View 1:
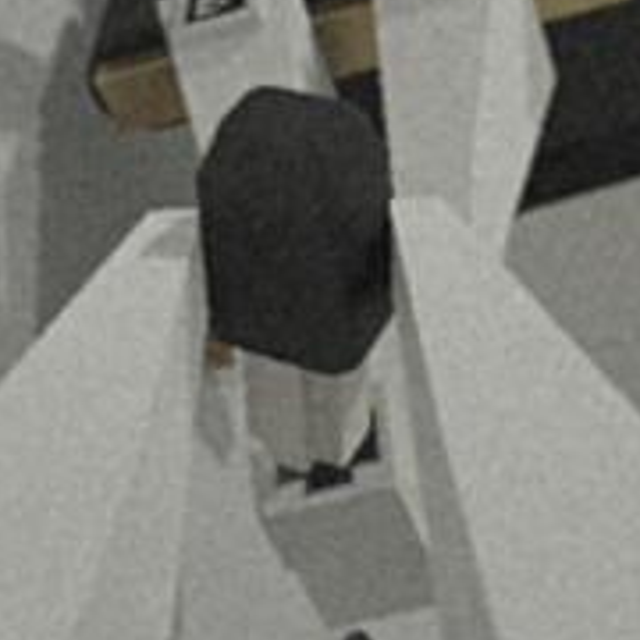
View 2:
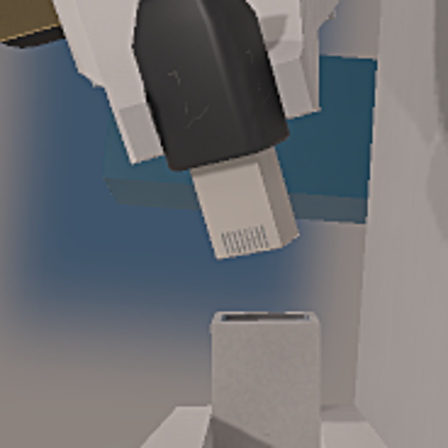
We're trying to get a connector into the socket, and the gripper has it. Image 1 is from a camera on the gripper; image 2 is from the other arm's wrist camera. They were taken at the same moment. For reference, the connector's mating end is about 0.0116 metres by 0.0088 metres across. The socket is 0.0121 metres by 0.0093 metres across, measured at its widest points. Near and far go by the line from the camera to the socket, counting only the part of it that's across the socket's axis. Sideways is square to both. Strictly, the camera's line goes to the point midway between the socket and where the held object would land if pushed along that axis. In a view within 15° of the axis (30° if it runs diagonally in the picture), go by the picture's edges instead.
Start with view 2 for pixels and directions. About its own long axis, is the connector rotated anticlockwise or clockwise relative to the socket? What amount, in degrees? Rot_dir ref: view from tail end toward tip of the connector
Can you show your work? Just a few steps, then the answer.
Across its tip, its midline runs from (226, 253) to (291, 241)
Matched to the socket, that would run from (222, 258) to (294, 237)
So it's rolled about 28° clockwise
So: 28° clockwise
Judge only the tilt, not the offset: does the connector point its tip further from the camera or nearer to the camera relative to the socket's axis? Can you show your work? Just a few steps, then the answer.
If it were straight, the connector would be seen about 87° from end-on
It's seen about 79° from end-on
Its tail end leans 87 - 79 = 8° nearer to the camera, so its tip points further from the camera
So: further
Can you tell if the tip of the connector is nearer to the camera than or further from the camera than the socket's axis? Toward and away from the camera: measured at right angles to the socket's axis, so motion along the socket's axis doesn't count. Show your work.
View 2: tip at (258, 247), socket at (265, 317)
View 1: tip at (308, 432), socket at (326, 447)
Let g be the gap along the axis, d the offset away from view 2's camera, and s the offset to the right in view 2
s ≈ -0.9 mm
In view 2 it looks 10.8 mm out along the axis: 0.99 g + 0.12 d = 10.8
In view 1 it looks 2.2 mm out along the axis: 0.65 g - 0.72 d + 0.24 s = 2.2
Solving: g = 10.2 mm, d = 5.9 mm
So: further
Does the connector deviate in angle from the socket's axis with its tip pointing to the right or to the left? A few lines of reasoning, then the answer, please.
Tip at (258, 247)
30 mm back along its center line: (202, 58)
If it were straight, that would be at (256, 53)
The difference has a component of 53.1 px to the left
At about 6.61 px/mm, that's 53.1 / 6.61 = 8.0 mm
Its tail end leans asin(8.0 / 30) = 15° that way, so its tip points to the right
So: right
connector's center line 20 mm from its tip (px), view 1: (300, 285)
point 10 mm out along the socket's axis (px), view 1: (299, 393)
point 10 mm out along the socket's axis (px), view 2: (264, 251)
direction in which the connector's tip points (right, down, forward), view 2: [0.27, 0.94, 0.21]
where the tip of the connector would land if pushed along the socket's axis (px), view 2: (258, 312)
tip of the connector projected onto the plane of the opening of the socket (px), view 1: (336, 487)
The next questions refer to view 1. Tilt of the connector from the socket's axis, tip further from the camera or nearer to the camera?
nearer
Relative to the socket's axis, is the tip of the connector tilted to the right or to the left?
left
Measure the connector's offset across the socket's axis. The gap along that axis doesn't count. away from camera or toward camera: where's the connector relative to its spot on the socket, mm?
toward camera, 5.8 mm
